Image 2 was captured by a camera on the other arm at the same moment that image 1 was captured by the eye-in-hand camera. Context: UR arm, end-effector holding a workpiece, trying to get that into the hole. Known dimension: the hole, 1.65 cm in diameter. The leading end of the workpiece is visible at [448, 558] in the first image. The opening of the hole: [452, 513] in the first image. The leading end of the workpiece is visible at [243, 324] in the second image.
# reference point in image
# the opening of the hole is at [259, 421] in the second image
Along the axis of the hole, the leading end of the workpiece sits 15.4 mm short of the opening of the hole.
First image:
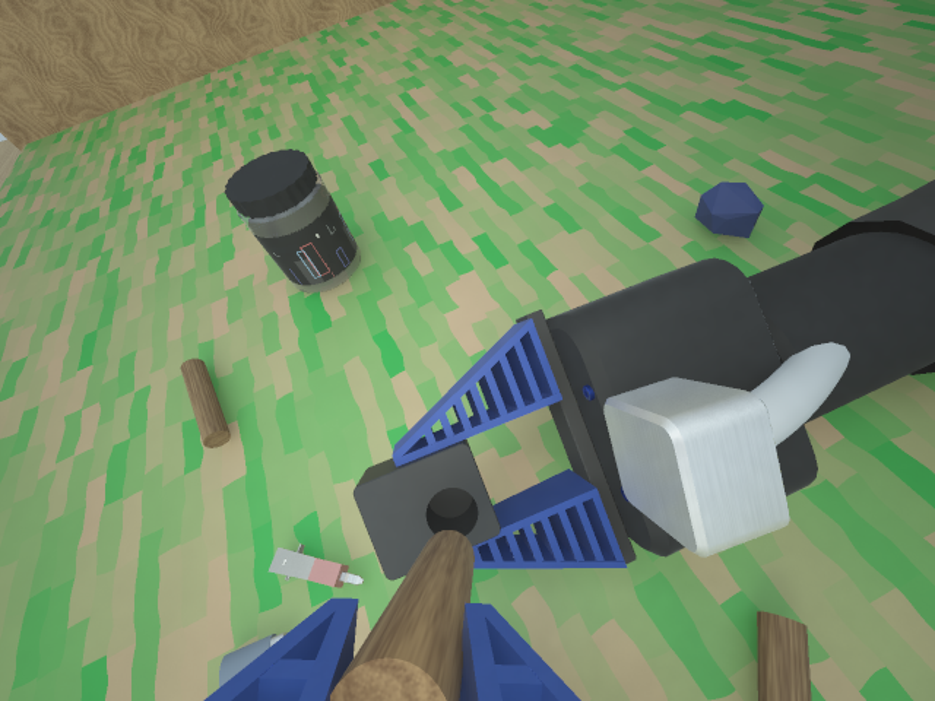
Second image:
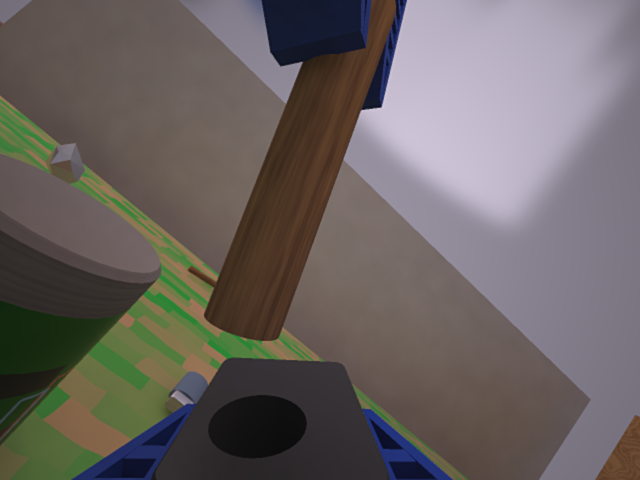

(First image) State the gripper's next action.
Tilt the workpiece's tail end 6° right and 14° away from the camera, pivoting on its tip. Move the workpiece 2.2 mm right and 5.7 mm toward the camera. Then push it straight in.
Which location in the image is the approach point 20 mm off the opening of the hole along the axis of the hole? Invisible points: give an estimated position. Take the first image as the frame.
[455, 544]
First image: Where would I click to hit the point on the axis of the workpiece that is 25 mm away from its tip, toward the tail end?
[437, 589]
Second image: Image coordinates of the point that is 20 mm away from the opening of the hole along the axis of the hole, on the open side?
[269, 305]
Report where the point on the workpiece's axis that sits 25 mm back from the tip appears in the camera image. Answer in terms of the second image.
[289, 200]
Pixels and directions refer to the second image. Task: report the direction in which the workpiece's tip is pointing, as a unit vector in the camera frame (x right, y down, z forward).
[-0.34, 0.94, -0.09]
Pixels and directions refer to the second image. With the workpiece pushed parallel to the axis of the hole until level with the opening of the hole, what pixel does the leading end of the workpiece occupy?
[235, 407]
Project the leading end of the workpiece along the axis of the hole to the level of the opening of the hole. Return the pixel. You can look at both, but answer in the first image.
[446, 532]
